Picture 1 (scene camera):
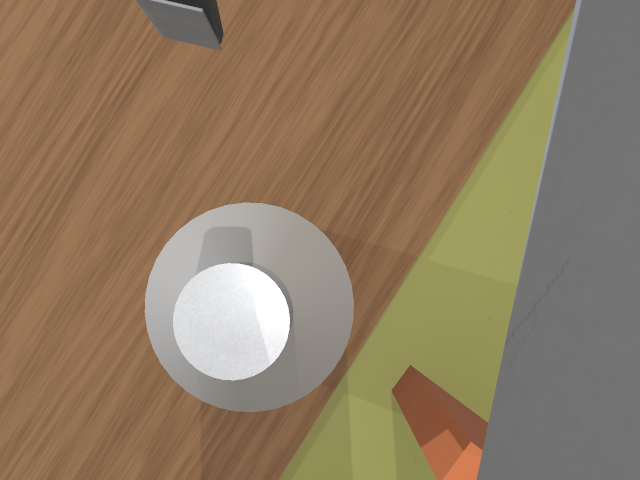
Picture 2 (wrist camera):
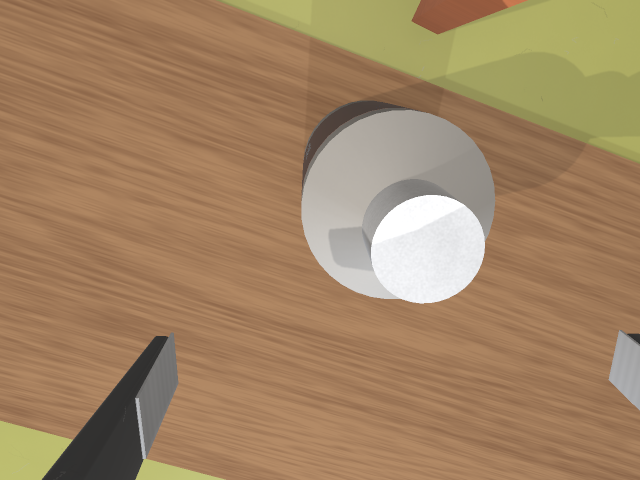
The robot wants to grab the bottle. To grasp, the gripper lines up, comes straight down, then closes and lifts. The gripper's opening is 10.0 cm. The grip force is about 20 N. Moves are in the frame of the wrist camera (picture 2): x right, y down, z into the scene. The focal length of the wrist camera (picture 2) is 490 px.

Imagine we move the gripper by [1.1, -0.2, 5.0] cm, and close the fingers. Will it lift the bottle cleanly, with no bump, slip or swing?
No.

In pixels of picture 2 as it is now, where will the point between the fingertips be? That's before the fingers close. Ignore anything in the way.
[406, 315]

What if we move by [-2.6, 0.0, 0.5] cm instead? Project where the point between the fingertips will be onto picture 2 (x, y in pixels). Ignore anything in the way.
[284, 351]

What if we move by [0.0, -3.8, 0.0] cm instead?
[397, 189]

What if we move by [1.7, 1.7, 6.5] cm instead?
[416, 361]

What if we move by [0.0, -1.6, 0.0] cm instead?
[397, 288]
